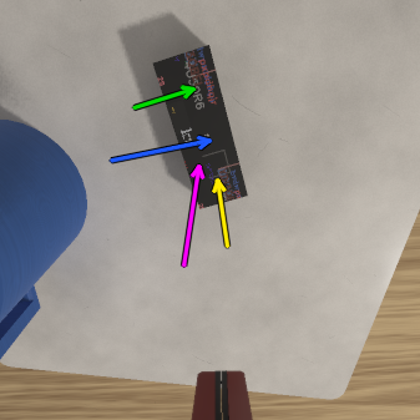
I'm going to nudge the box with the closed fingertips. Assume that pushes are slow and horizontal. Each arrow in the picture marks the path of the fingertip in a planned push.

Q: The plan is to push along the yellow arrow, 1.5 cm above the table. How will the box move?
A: It slides along with almost no turn.
